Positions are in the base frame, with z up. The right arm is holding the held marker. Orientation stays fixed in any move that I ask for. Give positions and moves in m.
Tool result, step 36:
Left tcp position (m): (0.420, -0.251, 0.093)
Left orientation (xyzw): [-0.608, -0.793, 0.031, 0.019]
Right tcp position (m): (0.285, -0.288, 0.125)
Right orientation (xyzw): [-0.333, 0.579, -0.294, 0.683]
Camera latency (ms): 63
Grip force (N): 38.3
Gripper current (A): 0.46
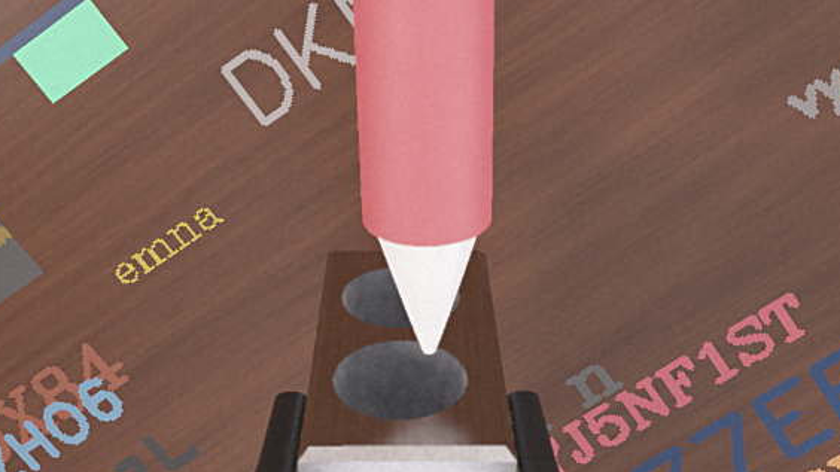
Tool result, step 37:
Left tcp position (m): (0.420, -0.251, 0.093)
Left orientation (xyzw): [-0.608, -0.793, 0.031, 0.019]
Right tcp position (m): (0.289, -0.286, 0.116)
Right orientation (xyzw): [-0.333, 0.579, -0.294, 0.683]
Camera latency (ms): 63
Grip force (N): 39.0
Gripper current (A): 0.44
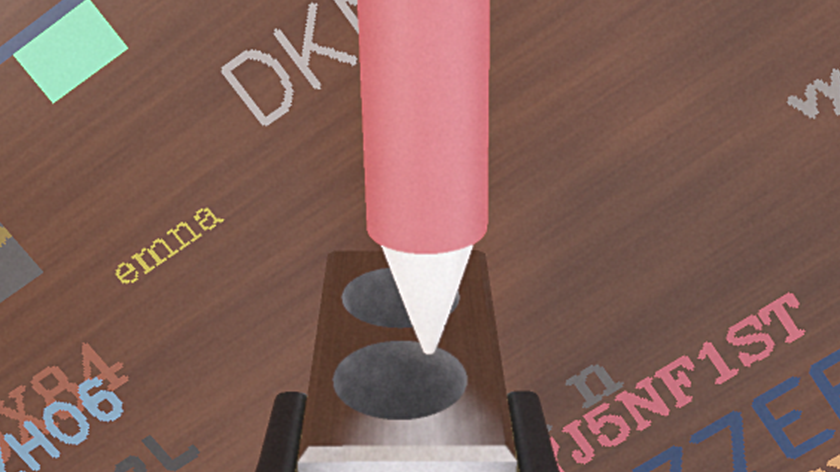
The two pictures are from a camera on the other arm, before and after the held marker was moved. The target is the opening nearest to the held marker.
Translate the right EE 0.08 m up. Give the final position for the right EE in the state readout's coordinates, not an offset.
(0.289, -0.286, 0.196)
